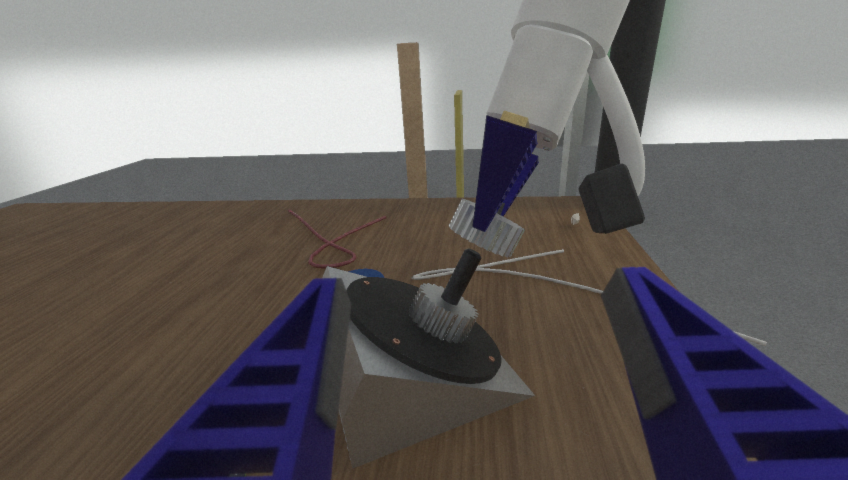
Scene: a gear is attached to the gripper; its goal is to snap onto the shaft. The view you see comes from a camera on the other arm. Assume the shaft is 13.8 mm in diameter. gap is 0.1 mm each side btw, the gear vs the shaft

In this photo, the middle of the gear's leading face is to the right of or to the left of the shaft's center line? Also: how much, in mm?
left, 0.2 mm

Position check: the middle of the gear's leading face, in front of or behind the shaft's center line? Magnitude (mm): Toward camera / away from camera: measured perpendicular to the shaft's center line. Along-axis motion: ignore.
Hard to tell from this view: probably between 20.0 mm in front and 3.0 mm in front. A closer look or another angle would help.

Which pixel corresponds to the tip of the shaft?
(474, 251)

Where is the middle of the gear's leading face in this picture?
(479, 240)

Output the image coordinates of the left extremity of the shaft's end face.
(468, 248)

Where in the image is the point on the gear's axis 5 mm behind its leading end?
(482, 234)

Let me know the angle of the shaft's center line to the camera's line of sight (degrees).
80 deg

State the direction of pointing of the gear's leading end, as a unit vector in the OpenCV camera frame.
[-0.43, 0.88, 0.20]

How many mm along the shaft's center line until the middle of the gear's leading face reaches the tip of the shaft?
9.8 mm

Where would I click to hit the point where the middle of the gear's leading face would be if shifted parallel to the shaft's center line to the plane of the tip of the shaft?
(473, 252)

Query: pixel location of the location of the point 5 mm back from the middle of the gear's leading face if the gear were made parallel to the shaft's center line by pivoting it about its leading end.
(482, 234)

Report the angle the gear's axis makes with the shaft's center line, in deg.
0 deg
